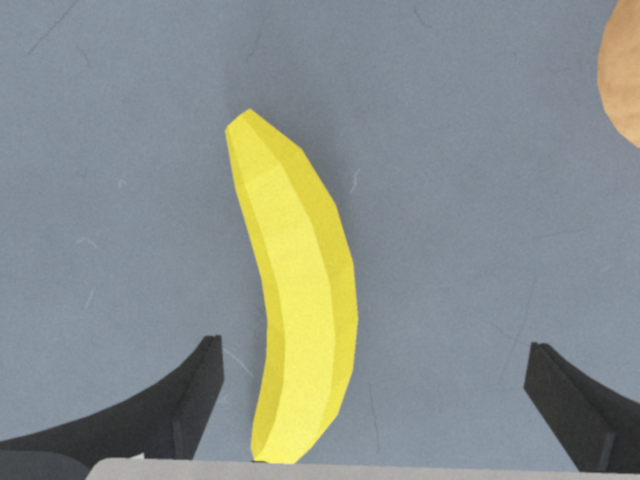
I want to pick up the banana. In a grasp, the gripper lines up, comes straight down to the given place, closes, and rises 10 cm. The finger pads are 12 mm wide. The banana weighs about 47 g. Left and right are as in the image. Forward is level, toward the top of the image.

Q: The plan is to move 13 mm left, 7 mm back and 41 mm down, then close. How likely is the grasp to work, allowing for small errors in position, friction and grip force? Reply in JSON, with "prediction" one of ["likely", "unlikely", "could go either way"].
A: {"prediction": "likely"}

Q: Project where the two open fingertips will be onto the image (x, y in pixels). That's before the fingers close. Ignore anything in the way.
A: (215, 306) and (427, 311)

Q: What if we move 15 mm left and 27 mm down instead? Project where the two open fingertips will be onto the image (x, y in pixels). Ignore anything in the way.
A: (194, 305) and (432, 310)

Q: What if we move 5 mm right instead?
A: (244, 358) and (548, 365)

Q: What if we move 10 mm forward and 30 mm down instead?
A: (246, 271) and (487, 275)
